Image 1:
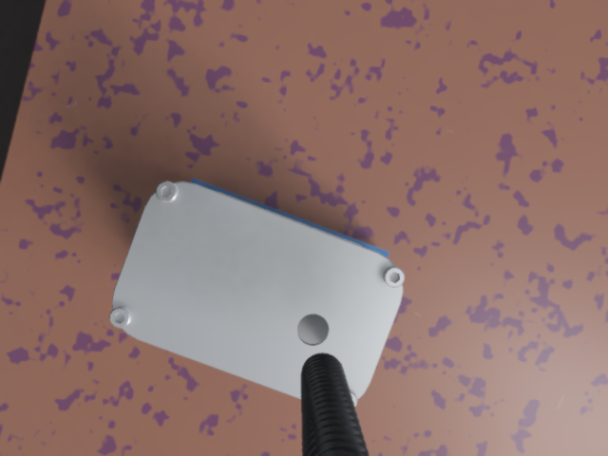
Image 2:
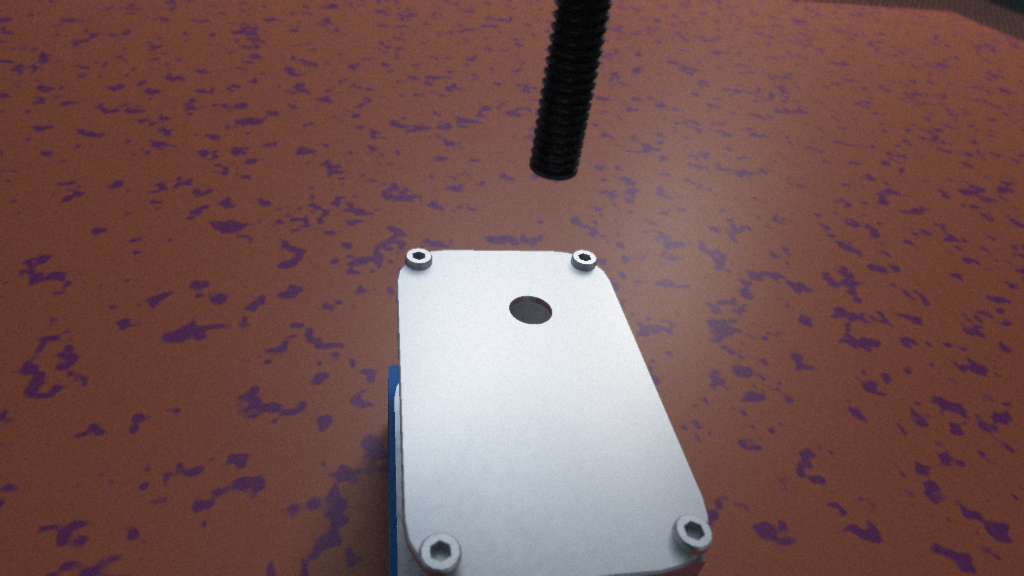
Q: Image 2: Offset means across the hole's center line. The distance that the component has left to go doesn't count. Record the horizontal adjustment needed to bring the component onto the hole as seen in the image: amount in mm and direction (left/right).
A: 1 mm right
